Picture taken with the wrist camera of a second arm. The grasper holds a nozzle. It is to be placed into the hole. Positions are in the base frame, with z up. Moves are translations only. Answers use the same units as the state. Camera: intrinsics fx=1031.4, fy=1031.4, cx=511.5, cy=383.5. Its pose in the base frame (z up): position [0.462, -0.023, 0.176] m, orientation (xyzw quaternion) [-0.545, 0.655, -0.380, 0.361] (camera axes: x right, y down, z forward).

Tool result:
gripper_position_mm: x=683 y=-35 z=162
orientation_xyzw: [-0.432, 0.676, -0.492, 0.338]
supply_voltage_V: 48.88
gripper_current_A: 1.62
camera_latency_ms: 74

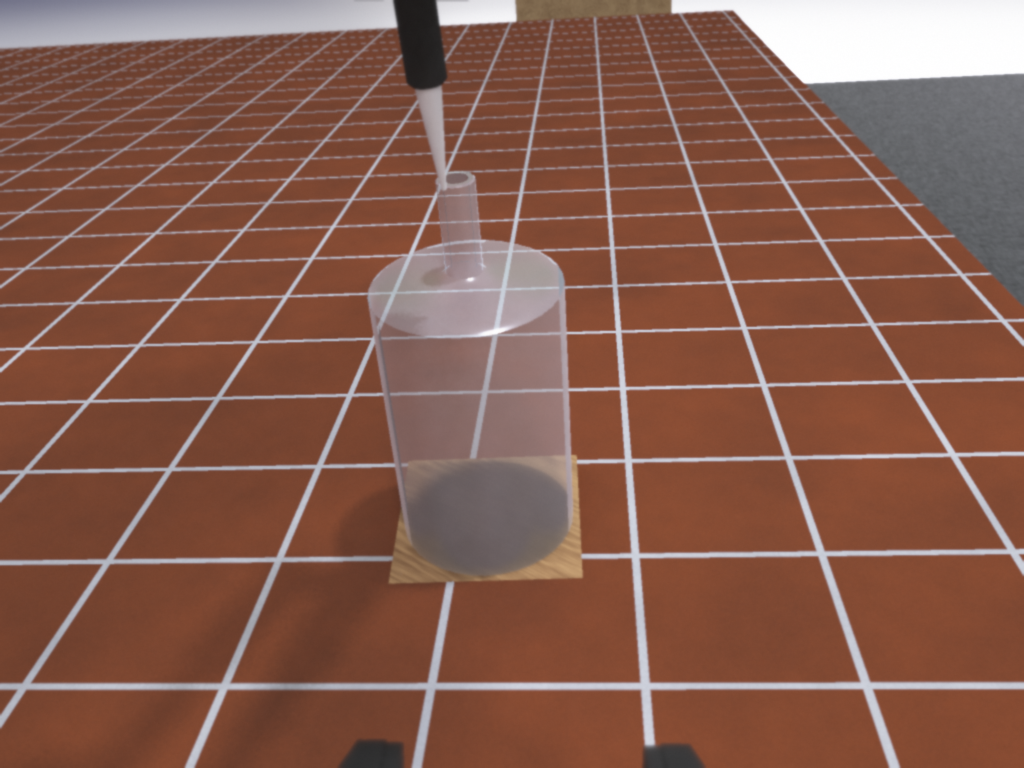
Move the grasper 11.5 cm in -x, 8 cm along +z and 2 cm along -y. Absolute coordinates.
x=568 y=-55 z=242
